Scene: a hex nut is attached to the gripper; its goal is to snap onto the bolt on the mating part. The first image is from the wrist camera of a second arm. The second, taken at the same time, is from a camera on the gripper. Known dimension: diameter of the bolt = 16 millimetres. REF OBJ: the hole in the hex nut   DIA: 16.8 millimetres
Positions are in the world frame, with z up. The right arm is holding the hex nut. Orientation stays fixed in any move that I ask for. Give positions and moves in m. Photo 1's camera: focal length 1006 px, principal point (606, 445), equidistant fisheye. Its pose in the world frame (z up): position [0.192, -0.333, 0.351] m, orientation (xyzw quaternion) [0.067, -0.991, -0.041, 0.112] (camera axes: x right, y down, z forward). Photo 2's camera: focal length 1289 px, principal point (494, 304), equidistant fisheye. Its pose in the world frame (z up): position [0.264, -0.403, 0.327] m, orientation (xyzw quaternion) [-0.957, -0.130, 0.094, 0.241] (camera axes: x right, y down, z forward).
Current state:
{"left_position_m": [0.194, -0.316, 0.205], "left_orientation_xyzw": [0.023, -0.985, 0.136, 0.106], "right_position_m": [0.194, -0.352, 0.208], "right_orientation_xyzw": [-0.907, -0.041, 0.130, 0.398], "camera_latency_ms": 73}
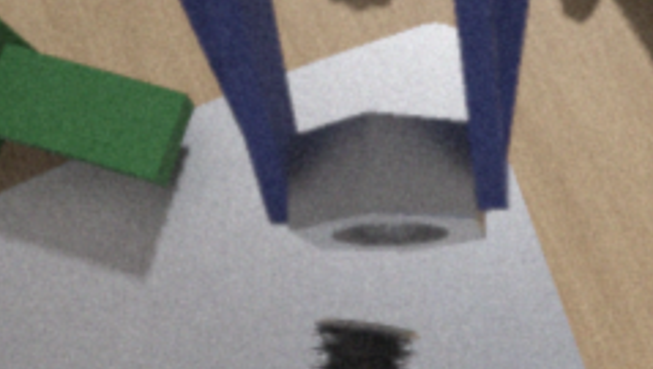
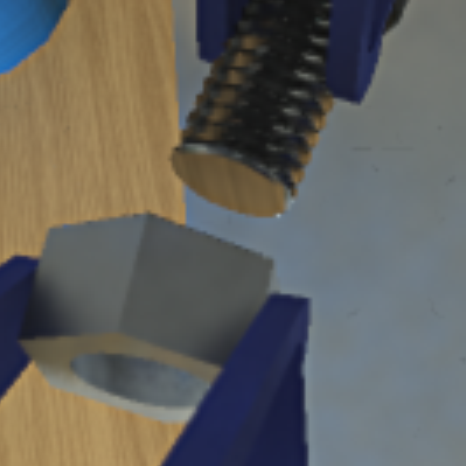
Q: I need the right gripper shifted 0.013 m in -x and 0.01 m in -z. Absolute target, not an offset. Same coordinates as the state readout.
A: [0.181, -0.352, 0.198]
